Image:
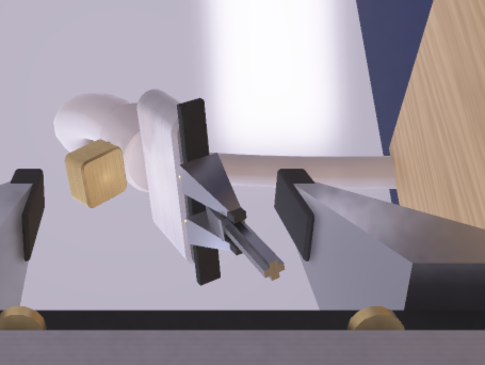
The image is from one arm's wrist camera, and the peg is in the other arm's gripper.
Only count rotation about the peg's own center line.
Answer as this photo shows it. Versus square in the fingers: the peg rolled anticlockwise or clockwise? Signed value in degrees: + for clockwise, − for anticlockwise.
-6
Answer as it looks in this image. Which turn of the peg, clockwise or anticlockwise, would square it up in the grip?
Clockwise
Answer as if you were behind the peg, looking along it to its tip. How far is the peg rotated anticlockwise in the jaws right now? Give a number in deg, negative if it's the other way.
-6
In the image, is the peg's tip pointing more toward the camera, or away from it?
Toward
